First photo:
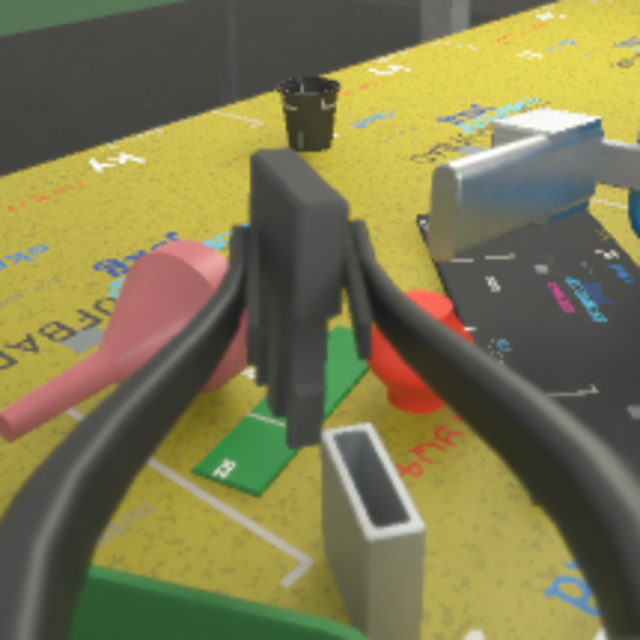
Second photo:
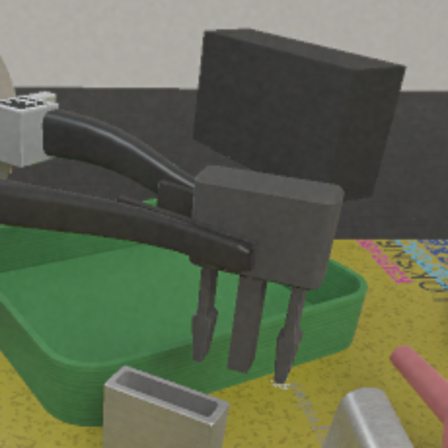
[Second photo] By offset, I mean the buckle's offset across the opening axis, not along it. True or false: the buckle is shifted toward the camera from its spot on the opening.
False
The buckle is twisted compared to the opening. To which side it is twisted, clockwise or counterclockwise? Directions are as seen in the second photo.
Counterclockwise
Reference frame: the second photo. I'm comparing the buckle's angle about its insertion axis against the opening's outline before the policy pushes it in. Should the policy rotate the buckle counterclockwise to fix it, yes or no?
No.
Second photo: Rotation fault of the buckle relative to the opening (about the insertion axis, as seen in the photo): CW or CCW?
CCW
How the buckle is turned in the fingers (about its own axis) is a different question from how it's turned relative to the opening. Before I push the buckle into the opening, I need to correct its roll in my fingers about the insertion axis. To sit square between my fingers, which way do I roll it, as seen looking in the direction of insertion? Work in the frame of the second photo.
Clockwise
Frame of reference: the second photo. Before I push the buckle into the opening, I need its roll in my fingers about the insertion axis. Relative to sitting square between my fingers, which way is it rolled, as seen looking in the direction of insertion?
Counterclockwise
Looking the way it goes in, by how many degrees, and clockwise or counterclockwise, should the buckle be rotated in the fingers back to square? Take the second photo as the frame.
It should be rotated 16° clockwise back to square.
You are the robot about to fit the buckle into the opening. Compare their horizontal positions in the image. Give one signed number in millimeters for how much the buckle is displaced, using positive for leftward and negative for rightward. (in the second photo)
-18.1 mm
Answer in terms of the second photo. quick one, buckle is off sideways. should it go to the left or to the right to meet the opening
to the left
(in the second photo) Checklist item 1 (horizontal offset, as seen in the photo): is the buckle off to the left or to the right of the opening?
Right
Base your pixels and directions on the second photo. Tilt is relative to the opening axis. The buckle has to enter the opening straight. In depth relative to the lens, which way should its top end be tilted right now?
Away from the lens
